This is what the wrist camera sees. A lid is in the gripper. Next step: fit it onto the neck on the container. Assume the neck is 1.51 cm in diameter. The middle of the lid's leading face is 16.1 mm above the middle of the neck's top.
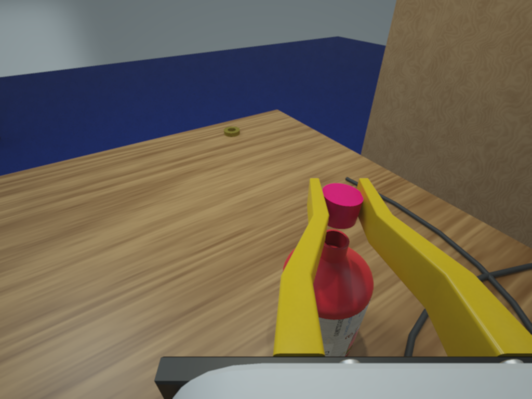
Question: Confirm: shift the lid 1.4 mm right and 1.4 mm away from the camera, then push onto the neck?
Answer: Not yet. Swing the lid's back end 3° left and 4° toward the camera, pivoting on its leading end. Then make that move, and push it straight on.
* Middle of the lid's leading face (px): (336, 216)
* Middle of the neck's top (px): (334, 239)
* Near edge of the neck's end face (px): (332, 249)
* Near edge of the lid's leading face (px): (334, 228)
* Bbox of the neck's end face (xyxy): [320, 228, 349, 249]
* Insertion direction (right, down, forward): [0.00, 0.79, 0.62]
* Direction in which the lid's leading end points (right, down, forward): [-0.07, 0.82, 0.57]
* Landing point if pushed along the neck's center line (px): (331, 240)
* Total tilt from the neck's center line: 5°
